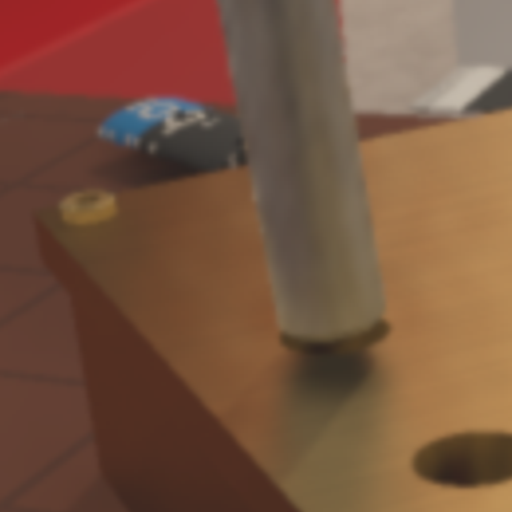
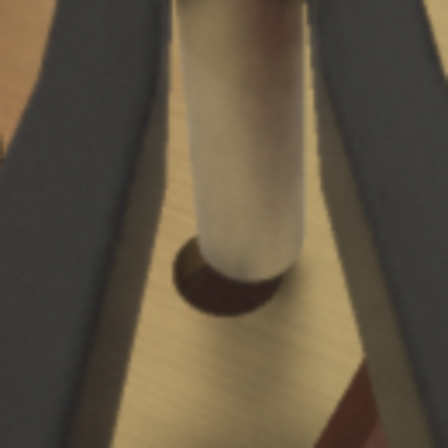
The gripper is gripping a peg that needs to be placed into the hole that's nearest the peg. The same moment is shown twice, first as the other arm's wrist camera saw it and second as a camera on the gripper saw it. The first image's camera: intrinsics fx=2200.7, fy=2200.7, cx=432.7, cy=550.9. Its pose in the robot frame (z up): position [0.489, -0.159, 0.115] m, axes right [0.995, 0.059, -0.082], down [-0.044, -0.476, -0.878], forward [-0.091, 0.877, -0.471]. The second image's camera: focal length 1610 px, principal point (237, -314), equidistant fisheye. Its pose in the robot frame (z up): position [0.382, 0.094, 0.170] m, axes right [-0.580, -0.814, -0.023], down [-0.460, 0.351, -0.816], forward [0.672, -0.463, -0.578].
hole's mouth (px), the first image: (334, 332)
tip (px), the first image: (334, 325)
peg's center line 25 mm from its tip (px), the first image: (289, 73)
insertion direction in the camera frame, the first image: [0.08, 0.88, 0.47]
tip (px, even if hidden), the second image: (251, 239)
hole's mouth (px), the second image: (227, 271)
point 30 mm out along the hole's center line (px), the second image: (217, 82)
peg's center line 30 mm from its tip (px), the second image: (243, 70)
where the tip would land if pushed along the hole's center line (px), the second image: (251, 251)
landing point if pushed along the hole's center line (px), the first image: (336, 345)

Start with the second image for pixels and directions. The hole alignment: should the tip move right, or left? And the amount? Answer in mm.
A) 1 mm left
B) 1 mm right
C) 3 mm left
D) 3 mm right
C

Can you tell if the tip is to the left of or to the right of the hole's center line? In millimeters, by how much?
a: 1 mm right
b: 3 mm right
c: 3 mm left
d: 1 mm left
b

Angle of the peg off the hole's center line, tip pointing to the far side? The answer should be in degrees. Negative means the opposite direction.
+5

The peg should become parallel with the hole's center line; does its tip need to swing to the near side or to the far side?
near side

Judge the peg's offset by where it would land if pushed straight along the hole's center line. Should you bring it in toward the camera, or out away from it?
In toward the camera

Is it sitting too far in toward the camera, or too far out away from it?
Too far out away from it

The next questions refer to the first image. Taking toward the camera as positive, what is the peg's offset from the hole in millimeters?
3 mm

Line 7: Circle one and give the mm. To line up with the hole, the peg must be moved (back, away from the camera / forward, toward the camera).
Back, away from the camera, 3 mm

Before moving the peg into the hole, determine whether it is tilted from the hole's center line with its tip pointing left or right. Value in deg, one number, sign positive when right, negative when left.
+4

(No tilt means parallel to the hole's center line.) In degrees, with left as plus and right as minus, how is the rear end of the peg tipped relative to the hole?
+4°
